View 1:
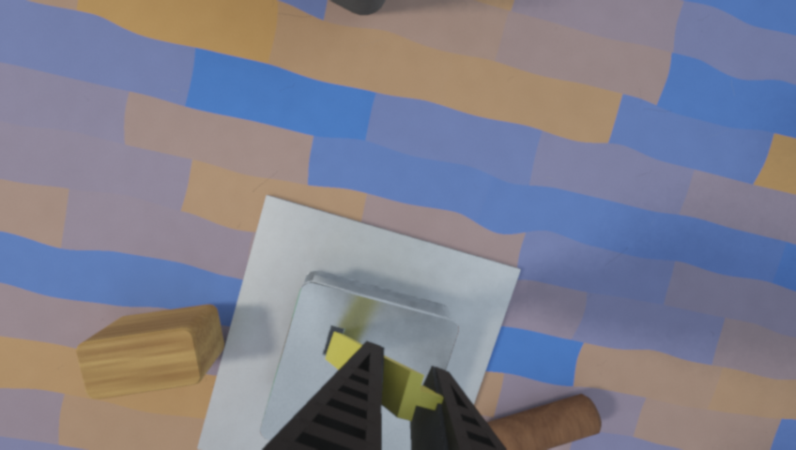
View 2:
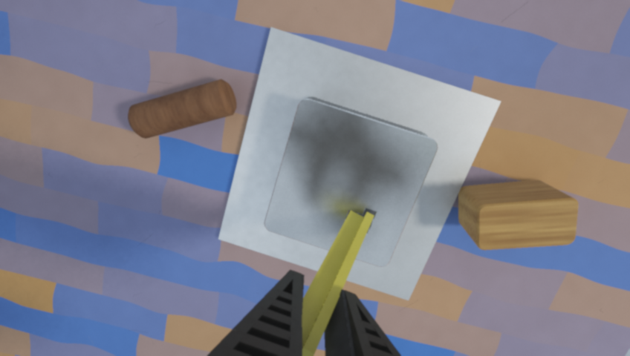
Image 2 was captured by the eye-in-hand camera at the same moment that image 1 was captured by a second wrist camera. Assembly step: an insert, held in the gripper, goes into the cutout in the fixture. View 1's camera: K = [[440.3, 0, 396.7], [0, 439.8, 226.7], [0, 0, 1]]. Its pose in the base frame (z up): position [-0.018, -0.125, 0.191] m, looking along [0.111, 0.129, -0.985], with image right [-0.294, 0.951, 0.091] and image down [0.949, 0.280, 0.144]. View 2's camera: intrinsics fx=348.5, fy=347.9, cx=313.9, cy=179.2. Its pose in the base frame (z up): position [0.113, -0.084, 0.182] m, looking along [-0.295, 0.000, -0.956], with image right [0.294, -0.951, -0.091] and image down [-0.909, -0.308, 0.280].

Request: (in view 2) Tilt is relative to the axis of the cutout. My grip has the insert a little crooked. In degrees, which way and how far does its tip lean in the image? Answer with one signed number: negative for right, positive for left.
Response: -18.4°

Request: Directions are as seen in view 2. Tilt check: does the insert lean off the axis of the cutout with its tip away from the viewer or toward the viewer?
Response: Toward

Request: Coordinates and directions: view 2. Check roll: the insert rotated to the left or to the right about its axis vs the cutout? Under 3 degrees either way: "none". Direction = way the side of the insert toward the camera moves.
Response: Right

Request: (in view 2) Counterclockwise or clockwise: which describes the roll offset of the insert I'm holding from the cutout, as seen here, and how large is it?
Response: Clockwise, 5.0°.

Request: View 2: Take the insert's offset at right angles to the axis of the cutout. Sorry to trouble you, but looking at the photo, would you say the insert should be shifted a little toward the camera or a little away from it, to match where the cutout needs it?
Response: away
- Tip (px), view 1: (342,348)
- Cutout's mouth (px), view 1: (342,344)
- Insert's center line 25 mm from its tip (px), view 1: (361,360)
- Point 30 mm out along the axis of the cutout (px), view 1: (339,380)
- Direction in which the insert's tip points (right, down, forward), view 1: [-0.38, 0.09, 0.92]
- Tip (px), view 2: (359,218)
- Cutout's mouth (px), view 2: (359,219)
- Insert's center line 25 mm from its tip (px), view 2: (343,250)
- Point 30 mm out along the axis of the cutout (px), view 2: (361,247)
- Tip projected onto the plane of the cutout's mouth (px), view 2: (359,216)
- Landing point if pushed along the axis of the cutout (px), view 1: (342,347)

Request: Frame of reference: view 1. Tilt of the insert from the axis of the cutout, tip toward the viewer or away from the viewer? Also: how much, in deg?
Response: 15.2 degrees away

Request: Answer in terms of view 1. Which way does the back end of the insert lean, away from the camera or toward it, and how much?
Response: Toward the camera, 15.2 degrees.

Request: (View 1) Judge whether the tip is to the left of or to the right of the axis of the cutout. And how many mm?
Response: 0.2 mm right
